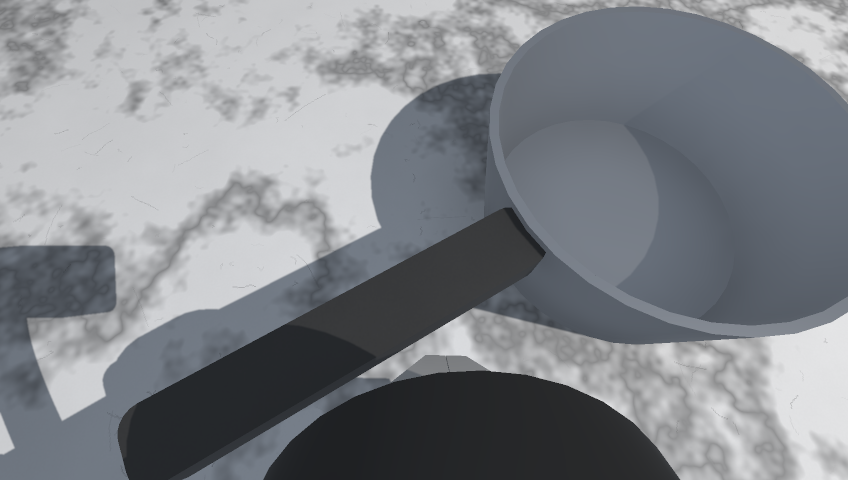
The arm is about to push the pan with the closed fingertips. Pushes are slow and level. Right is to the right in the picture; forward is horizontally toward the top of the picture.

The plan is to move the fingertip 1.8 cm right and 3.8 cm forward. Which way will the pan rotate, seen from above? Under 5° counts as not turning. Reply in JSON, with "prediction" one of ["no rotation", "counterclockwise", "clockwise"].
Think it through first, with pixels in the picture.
The push goes from [445, 361] to [495, 246].
In the picture, it goes mostly up.
The center of mass is at [618, 200]. Projected to the push's height, it's at [654, 162].
The push's line passes left of the center of mass.
Pushing up, left of the center of mass, turns it clockwise.
Answer: {"prediction": "clockwise"}

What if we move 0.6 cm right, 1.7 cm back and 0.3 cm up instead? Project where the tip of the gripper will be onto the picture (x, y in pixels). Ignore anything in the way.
[468, 424]

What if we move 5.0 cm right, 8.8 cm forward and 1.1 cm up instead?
[576, 113]

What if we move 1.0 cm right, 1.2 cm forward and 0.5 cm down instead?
[471, 326]
